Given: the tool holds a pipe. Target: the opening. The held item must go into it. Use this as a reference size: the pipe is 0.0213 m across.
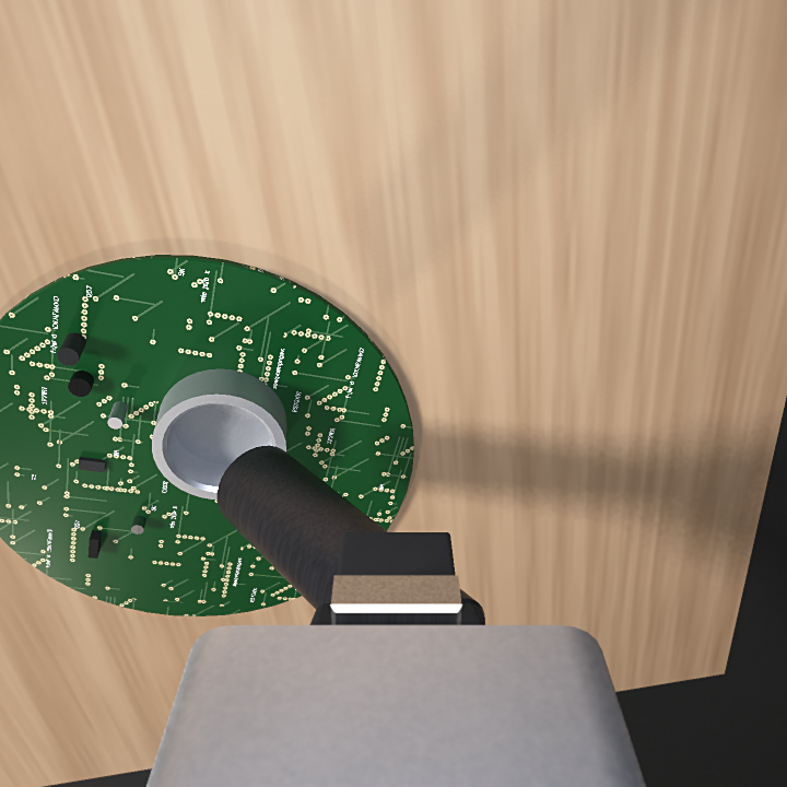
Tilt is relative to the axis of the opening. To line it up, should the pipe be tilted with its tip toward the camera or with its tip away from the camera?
Tilt it 12° with its tip toward the camera.
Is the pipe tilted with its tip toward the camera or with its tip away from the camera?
It's tilted 12° with its tip away from the camera.
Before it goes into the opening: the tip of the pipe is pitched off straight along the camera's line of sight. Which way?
Away from the lens
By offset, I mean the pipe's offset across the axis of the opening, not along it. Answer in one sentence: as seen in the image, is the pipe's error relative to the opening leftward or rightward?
Its error is rightward.
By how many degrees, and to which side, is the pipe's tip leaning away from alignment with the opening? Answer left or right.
30 degrees, left
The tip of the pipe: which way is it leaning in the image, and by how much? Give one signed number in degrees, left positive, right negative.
30°
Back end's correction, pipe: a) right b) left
b
